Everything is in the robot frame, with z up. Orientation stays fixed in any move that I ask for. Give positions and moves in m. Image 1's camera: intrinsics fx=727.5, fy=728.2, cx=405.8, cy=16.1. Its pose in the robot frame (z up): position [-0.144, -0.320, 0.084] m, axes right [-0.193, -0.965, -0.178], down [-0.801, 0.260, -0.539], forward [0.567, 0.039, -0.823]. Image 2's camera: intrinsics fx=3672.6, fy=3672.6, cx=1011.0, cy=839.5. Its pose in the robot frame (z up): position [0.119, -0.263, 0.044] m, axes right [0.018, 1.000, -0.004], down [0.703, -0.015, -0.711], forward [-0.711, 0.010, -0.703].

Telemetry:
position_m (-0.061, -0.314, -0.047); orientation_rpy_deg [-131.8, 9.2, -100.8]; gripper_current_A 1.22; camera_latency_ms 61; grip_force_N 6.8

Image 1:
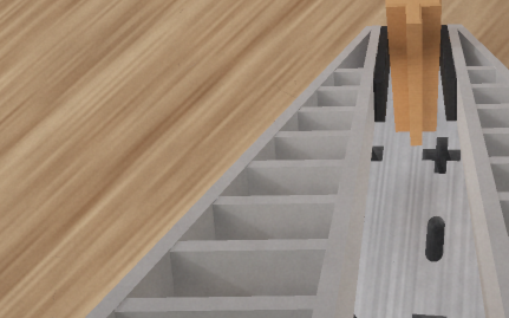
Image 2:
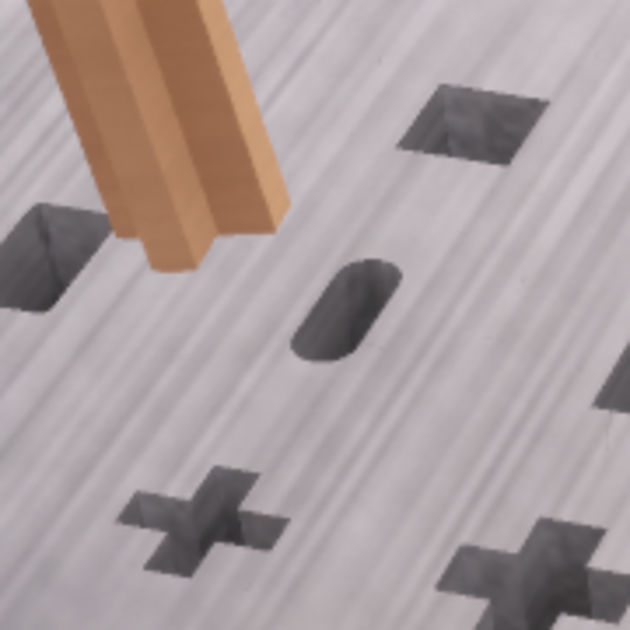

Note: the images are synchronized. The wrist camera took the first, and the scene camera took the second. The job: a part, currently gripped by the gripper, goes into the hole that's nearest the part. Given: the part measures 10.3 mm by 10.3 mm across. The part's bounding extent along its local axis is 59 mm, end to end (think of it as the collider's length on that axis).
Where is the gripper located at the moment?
(-0.061, -0.314, -0.047)

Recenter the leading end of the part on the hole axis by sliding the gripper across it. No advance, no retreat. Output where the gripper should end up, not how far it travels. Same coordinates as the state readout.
(-0.060, -0.318, -0.047)

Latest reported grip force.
6.8 N

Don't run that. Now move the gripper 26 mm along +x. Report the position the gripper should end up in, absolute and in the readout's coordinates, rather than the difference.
(-0.035, -0.314, -0.047)
